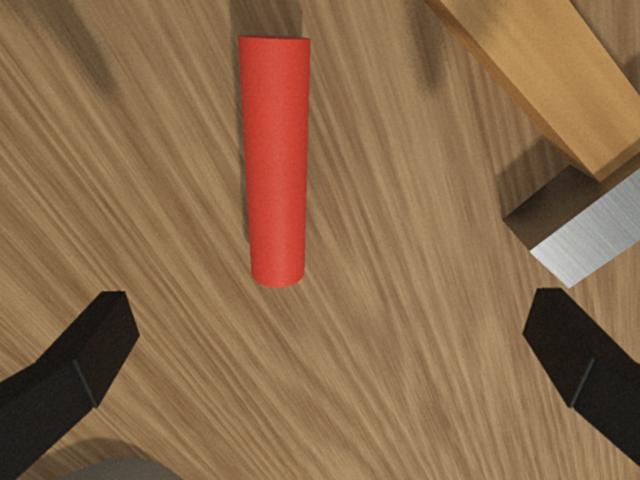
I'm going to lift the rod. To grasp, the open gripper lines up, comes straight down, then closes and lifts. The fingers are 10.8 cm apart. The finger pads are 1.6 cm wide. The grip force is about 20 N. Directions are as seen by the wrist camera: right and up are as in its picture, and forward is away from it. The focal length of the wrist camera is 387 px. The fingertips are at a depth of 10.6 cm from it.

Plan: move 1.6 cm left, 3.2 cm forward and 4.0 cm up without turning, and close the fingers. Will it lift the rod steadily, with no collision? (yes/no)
no

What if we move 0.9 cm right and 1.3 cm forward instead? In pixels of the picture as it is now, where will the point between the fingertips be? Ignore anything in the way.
(357, 304)

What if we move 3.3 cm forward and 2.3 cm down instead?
(326, 359)
